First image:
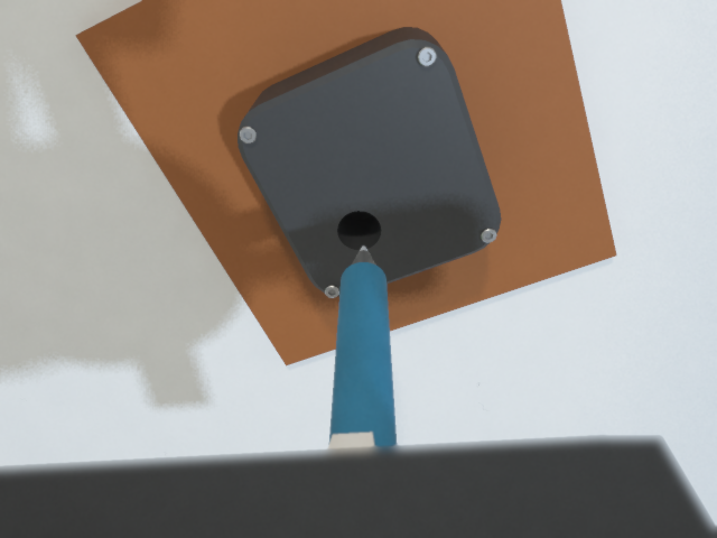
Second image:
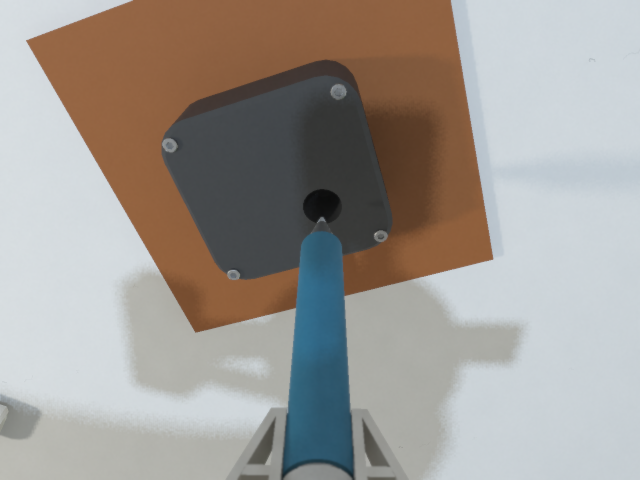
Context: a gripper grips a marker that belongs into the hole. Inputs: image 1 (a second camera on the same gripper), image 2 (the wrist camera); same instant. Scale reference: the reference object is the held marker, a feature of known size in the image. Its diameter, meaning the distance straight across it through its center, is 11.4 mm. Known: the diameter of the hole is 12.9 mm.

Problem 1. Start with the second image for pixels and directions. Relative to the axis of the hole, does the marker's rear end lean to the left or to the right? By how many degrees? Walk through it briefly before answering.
Leading end at (321, 218)
50 mm back along its center line: (320, 325)
If it were straight, that would be at (320, 325)
The difference has a component of 0.0 px to the left
At about 4.52 px/mm, that's 0.0 / 4.52 = 0.0 mm
Its rear end leans asin(0.0 / 50) = 0° that way
Answer: 0°
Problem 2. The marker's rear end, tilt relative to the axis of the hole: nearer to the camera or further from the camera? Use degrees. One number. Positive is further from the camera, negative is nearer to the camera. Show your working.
Leading end at (321, 218)
50 mm back along its center line: (320, 325)
If it were straight, that would be at (320, 325)
The difference has a component of 0.0 px further from the camera
At about 3.49 px/mm, that's 0.0 / 3.49 = 0.0 mm
Its rear end leans asin(0.0 / 50) = 0° that way
Answer: 0
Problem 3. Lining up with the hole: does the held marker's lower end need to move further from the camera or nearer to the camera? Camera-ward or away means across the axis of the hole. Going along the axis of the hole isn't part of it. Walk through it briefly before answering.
The second image: leading end at (321, 218), hole at (322, 206)
The first image: leading end at (363, 247), hole at (359, 230)
Let g be the gap along the axis, d the offset away from the second image's camera, and s the offset to the right in the second image
s ≈ -0.1 mm
In the second image it looks 3.6 mm out along the axis: 0.45 g + 0.89 d = 3.6
In the first image it looks 1.3 mm across the axis (right is positive): -0.99 d + 0.1 s = 1.3
Solving: g = 10.6 mm, d = -1.3 mm
Answer: Further
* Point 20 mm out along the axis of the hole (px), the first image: (358, 265)
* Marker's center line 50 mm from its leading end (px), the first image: (363, 368)
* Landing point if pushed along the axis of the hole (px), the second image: (322, 203)
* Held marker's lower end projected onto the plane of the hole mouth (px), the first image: (363, 230)
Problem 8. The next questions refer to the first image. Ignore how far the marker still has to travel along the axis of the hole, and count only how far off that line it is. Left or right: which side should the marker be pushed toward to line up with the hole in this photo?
left
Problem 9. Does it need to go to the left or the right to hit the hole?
left
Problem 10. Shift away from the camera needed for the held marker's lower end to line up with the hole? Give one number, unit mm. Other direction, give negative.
0.2
